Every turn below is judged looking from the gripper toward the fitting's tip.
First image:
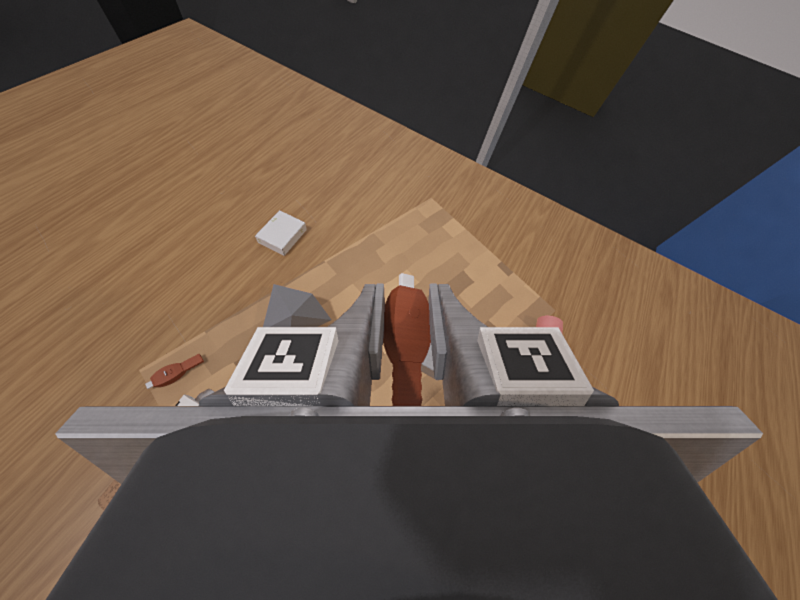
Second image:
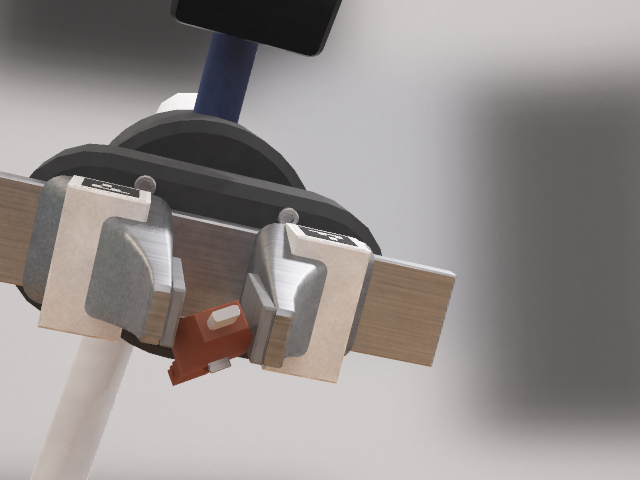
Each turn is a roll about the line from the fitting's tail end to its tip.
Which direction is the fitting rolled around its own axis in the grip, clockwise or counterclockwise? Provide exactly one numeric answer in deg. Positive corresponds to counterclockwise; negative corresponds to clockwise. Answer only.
-30.4
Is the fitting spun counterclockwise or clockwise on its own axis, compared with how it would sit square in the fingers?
clockwise
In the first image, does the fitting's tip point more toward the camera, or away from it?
away
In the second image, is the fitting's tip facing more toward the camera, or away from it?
toward
